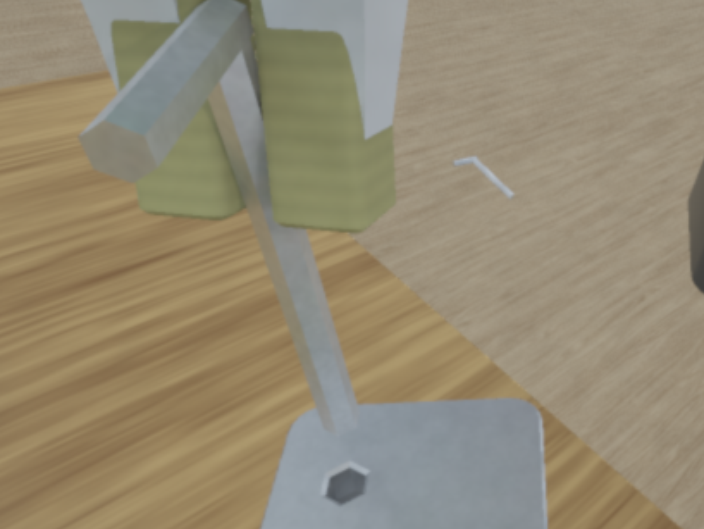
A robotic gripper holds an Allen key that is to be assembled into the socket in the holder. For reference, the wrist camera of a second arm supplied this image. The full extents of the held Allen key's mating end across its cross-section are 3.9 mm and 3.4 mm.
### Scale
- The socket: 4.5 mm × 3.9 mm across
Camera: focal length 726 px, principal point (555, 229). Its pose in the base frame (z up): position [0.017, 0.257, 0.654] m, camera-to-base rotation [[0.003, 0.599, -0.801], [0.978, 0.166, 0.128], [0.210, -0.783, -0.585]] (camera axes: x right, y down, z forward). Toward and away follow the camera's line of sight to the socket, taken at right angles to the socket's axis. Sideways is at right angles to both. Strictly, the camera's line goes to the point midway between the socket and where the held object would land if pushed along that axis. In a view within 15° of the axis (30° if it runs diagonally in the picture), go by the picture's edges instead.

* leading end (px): (342, 422)
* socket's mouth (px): (345, 483)
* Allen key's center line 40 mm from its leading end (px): (231, 76)
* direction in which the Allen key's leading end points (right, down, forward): [0.01, 0.78, 0.63]
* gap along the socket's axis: 5.3 mm
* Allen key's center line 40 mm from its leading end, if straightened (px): (245, 68)
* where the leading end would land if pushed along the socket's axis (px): (350, 453)
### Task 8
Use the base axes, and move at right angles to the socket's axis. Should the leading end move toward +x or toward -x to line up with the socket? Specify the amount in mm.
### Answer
+x, 3.7 mm
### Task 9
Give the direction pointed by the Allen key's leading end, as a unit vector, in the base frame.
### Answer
[-0.03, 0.22, -0.97]
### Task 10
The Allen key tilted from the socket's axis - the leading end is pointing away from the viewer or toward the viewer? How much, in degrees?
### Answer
away, 1°
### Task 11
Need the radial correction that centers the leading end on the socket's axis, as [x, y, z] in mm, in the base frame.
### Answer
[3.7, 0.2, 0.1]
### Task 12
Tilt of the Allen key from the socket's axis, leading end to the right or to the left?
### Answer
right
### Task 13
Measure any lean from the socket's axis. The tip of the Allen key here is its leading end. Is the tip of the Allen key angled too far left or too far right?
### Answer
Too far right
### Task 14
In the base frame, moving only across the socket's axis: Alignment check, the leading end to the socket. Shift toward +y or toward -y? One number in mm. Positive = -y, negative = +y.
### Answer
-0.2
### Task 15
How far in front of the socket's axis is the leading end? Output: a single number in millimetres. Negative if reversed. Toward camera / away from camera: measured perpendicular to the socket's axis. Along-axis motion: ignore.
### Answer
-3.5
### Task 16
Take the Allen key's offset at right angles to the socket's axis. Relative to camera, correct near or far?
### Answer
Near
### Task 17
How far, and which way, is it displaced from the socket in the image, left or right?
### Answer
1.4 mm right
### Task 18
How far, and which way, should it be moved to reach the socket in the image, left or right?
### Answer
1.4 mm left
